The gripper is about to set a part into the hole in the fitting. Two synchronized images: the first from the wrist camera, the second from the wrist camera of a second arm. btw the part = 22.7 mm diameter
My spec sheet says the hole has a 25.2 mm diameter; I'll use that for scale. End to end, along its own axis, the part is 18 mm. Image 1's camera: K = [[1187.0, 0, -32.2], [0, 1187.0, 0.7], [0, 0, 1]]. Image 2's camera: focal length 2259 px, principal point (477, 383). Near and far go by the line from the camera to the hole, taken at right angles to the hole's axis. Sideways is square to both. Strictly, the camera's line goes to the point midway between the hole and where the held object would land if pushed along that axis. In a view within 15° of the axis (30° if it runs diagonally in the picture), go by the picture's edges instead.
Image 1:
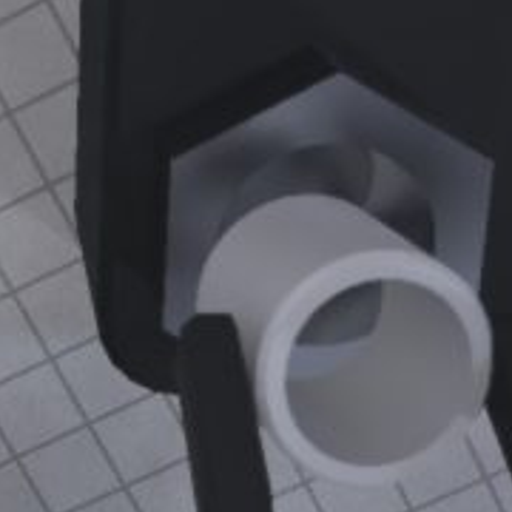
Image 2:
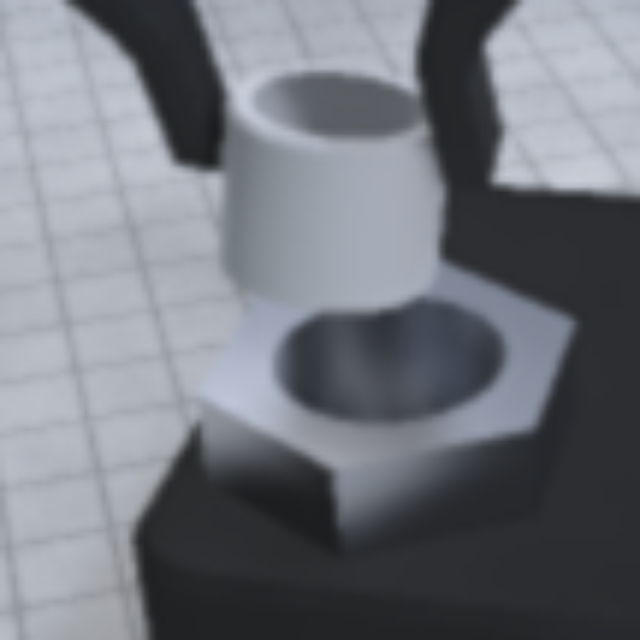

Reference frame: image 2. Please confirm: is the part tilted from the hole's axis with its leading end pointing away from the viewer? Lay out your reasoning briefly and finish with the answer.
Leading end at (327, 262)
10 mm back along its center line: (334, 174)
If it were straight, that would be at (319, 177)
The difference has a component of 2.9 px away from the viewer
At about 4.59 px/mm, that's 2.9 / 4.59 = 0.6 mm
Its rear end leans asin(0.6 / 10) = 3° that way, so its leading end points toward the viewer
Answer: no

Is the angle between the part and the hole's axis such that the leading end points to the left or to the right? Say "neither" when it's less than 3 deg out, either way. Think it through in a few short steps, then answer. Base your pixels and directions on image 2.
Leading end at (327, 262)
10 mm back along its center line: (334, 174)
If it were straight, that would be at (319, 177)
The difference has a component of 14.7 px to the right
At about 9.83 px/mm, that's 14.7 / 9.83 = 1.5 mm
Its rear end leans asin(1.5 / 10) = 9° that way, so its leading end points to the left
Answer: left

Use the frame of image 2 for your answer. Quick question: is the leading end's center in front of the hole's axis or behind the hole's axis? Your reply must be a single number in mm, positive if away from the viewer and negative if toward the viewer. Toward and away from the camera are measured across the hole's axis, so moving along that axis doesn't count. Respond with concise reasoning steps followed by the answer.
Image 2: leading end at (327, 262), hole at (389, 357)
Image 1: leading end at (301, 299), hole at (325, 247)
Let g be the gap along the axis, d the offset away from image 2's camera, and s the offset to the right in image 2
s ≈ -5.7 mm
In image 2 it looks 10.4 mm out along the axis: 0.84 g + 0.54 d + 0.01 s = 10.4
In image 1 it looks 3.3 mm out along the axis: 0.5 g - 0.83 d + 0.24 s = 3.3
Solving: g = 11.6 mm, d = 1.4 mm
Answer: 1.4

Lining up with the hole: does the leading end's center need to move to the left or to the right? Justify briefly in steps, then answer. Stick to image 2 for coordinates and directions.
Leading end at (327, 262), hole at (389, 357)
Gap along the axis ≈ 11.5 mm
Pushed straight in, it lands at (335, 354)
Its miss has a component of 53.1 px to the left
Scale that way ≈ 9.37 px/mm
Offset = 53.1 / 9.37 = 5.7 mm
Answer: right
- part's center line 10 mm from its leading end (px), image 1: (342, 338)
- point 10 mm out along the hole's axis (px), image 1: (352, 288)
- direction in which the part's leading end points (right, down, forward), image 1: [-0.12, -0.13, 0.98]
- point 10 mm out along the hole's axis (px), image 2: (383, 276)
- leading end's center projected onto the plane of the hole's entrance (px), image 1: (274, 251)
